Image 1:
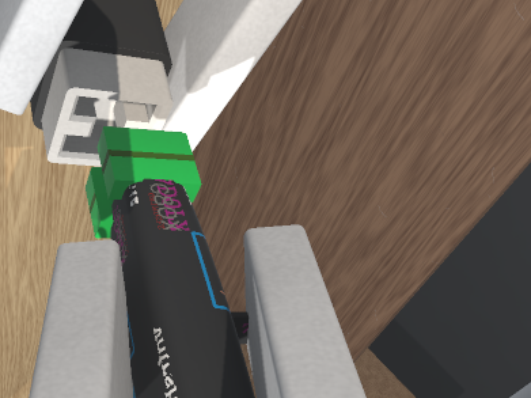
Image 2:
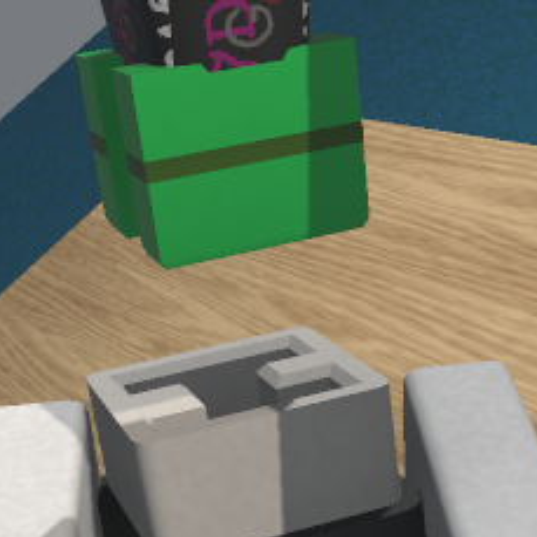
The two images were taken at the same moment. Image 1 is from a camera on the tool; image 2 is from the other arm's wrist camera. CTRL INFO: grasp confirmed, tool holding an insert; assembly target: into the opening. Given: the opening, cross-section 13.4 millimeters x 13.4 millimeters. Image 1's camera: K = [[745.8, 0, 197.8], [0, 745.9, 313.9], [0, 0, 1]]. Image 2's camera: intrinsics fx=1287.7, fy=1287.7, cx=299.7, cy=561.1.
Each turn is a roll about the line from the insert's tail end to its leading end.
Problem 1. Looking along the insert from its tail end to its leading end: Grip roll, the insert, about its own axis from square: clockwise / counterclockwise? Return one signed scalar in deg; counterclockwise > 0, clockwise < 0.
-21

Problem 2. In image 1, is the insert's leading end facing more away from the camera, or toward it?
Away
